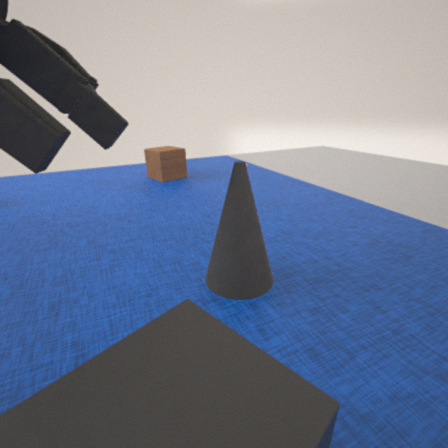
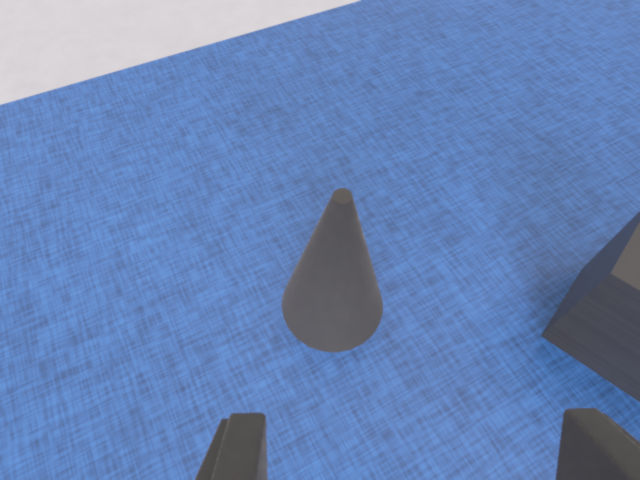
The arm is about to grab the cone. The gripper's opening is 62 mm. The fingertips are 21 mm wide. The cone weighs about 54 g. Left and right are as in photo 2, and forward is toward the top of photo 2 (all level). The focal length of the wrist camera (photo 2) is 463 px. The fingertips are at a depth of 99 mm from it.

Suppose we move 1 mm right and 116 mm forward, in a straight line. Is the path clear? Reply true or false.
true
